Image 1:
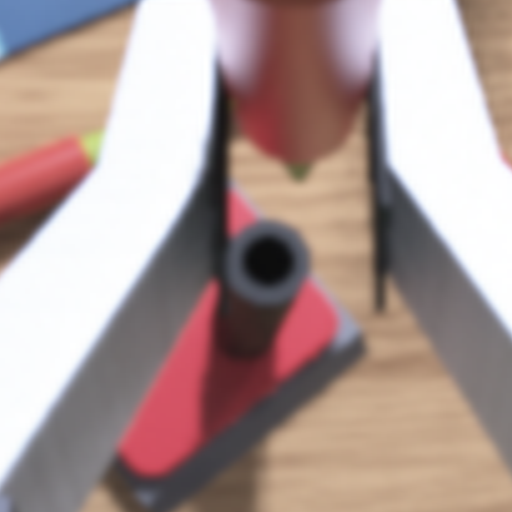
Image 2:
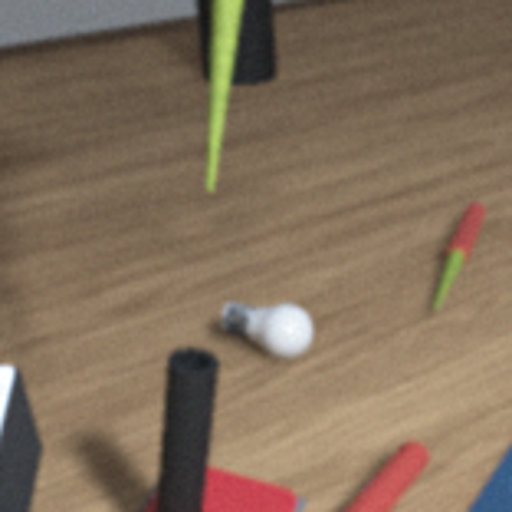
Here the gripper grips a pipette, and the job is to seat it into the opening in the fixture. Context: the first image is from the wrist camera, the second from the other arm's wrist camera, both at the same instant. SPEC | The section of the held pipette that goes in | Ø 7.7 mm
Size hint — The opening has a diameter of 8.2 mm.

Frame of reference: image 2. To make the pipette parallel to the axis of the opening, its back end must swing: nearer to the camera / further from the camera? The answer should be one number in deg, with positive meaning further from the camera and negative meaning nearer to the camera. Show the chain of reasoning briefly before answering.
If it were straight, the pipette would be seen about 68° from end-on
It's seen about 79° from end-on
Its back end leans 79 - 68 = 11° further from the camera, so its tip points nearer to the camera
Final answer: -11

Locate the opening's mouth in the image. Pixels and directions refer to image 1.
(268, 260)

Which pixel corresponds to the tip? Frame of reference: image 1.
(299, 178)

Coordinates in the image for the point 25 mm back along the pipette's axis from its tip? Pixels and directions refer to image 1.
(298, 149)

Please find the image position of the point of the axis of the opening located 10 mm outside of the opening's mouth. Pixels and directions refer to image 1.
(274, 245)

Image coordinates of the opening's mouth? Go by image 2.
(193, 361)

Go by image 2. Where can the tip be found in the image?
(209, 190)

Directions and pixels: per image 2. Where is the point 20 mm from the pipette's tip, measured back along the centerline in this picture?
(218, 96)

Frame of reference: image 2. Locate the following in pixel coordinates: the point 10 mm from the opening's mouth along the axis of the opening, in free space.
(196, 325)

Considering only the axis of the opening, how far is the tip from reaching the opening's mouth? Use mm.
44.2 mm

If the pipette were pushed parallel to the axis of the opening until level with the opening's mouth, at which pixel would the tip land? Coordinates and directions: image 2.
(193, 360)

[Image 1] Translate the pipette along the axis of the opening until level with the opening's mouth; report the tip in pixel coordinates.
(268, 261)

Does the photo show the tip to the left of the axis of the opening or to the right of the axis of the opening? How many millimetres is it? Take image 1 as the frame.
0.0 mm

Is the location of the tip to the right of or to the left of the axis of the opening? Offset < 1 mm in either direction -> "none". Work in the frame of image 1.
none

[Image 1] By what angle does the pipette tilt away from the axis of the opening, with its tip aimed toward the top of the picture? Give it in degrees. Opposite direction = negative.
+9
